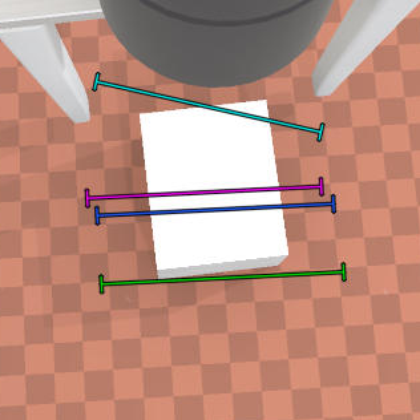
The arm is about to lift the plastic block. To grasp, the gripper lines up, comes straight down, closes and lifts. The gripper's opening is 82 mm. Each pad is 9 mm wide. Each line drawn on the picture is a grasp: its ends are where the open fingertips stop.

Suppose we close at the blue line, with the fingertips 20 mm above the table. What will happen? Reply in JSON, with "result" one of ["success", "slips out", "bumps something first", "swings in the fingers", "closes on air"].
{"result": "success"}
